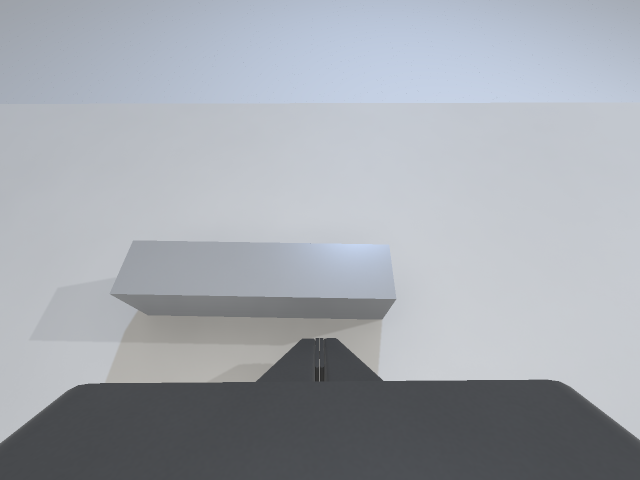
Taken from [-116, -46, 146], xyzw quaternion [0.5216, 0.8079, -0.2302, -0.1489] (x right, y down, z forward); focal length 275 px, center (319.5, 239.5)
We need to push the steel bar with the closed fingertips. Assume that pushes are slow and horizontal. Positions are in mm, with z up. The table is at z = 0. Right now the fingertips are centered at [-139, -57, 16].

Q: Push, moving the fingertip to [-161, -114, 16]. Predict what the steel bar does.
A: It slides along with almost no turn.

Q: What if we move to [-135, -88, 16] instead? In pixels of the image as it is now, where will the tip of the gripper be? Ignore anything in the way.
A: [254, 324]

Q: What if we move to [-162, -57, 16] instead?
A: [338, 301]
